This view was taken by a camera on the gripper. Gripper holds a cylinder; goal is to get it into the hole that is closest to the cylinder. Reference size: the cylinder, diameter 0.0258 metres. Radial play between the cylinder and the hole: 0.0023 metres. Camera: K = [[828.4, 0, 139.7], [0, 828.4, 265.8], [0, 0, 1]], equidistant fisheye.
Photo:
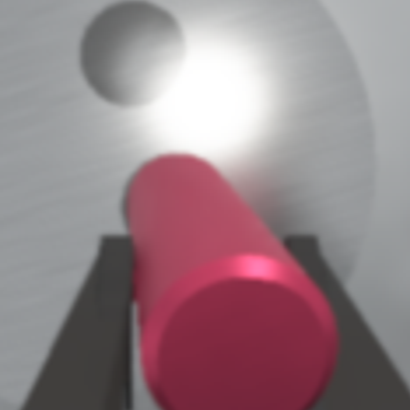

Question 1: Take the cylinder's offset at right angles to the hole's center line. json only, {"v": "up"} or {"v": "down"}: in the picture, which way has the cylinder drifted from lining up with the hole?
{"v": "up"}

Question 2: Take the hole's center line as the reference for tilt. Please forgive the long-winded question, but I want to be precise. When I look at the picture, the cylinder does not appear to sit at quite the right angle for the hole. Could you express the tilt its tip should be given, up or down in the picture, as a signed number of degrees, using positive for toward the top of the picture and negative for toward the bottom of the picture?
-6°

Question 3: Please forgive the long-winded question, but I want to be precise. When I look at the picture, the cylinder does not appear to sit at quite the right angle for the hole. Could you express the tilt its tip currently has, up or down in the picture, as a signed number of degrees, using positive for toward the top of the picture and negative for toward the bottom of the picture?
+6°

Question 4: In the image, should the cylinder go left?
Yes

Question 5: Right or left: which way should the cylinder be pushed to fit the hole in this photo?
It should be pushed to the left.

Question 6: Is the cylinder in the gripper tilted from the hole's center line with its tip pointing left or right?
Left

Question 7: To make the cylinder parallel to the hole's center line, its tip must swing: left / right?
Right
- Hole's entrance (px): (175, 207)
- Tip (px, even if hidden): (177, 201)
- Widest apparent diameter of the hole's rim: 110 px
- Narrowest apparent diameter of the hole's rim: 108 px
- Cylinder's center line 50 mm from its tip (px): (196, 246)
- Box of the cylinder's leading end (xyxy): [135, 158, 220, 242]
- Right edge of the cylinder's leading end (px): (220, 200)
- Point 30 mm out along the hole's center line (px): (162, 216)
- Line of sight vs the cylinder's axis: 11°
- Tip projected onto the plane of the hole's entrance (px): (183, 196)
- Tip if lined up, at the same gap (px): (168, 212)
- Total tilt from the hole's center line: 12°
